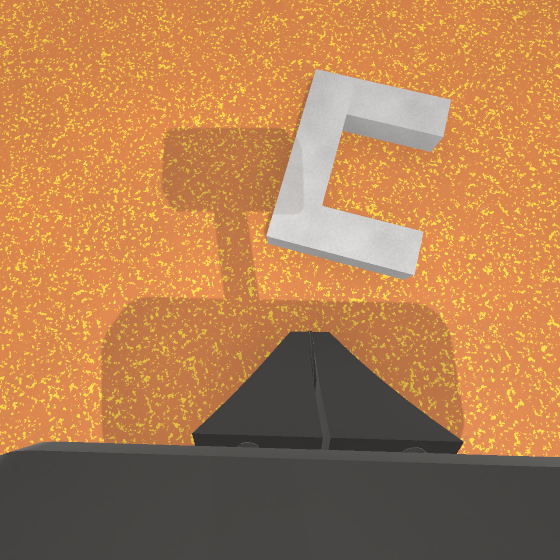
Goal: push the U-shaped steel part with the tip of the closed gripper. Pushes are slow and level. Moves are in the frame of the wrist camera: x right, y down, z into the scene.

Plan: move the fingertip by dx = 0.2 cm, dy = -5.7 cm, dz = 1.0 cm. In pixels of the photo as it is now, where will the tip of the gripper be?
(310, 202)

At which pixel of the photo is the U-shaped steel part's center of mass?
(346, 169)

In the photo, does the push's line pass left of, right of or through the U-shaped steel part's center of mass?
Left of it

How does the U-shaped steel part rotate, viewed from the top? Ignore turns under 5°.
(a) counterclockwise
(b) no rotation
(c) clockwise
c
